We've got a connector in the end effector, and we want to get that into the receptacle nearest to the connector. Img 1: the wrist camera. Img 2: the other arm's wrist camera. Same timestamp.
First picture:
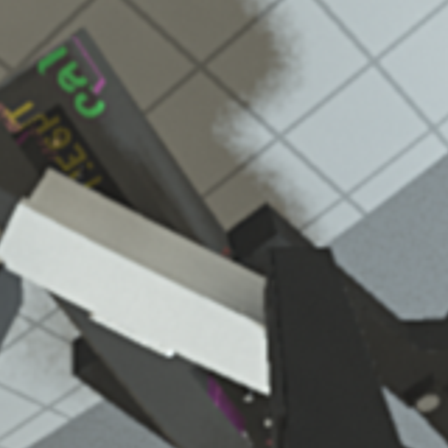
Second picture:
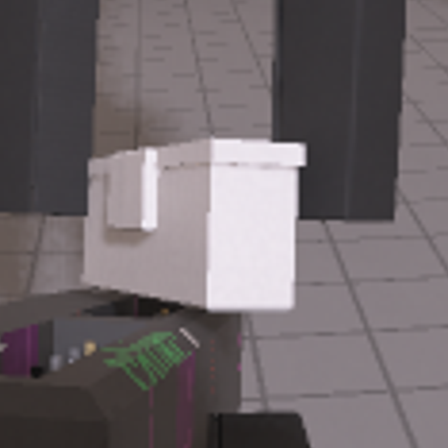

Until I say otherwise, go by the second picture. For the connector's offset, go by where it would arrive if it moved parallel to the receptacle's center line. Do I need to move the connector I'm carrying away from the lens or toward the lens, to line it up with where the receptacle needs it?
I need to move it away from the lens.
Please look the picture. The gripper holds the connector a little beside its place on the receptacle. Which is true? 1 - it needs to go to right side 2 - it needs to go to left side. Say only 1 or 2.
2
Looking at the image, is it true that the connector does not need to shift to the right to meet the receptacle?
Yes
